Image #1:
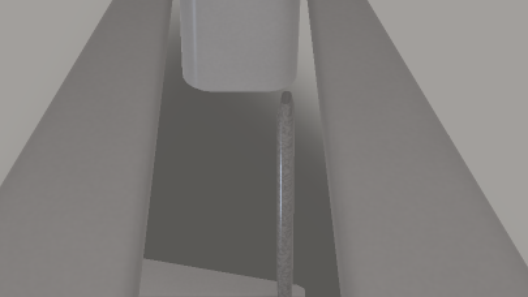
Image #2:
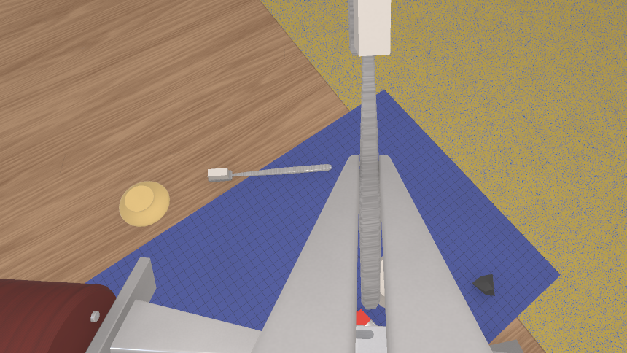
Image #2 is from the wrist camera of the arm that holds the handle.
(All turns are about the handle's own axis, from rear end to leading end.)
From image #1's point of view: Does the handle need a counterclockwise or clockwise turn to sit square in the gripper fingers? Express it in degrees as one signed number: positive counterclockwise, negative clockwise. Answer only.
9
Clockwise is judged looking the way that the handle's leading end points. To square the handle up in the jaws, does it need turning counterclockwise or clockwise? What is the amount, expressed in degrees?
9 degrees clockwise
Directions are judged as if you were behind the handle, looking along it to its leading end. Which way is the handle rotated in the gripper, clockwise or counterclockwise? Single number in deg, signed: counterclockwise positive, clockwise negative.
9
